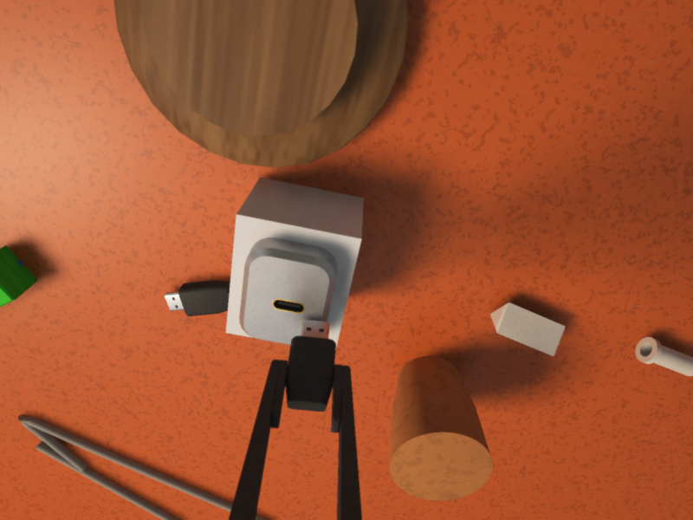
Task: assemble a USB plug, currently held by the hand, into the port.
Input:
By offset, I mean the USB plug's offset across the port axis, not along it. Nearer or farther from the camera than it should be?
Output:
farther
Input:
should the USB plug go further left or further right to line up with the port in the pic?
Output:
further left
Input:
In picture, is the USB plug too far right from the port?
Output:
Yes
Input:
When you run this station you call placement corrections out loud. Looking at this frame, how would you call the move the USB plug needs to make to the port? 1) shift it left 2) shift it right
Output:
1
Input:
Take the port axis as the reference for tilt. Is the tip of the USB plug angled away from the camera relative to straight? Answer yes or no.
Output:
no
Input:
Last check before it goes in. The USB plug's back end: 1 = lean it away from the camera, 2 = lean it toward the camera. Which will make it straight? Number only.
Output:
2
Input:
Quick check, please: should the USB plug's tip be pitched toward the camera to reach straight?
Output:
No
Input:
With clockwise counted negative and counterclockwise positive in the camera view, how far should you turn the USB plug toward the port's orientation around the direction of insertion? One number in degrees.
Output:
-3.9°
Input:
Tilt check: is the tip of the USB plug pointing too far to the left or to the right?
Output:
left
